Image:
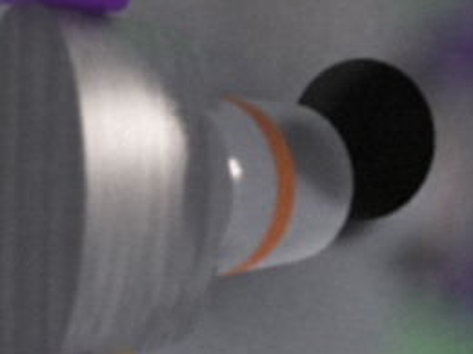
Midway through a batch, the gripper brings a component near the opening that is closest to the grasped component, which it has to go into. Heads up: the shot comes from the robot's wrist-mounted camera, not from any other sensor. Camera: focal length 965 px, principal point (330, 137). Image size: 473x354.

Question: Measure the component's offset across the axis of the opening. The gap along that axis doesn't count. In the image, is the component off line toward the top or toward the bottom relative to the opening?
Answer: Toward the bottom
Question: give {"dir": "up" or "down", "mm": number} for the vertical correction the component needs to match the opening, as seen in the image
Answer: {"dir": "up", "mm": 5.0}
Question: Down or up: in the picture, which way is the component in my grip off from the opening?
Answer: down
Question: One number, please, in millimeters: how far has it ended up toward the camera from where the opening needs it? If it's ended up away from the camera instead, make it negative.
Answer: -7.1 mm
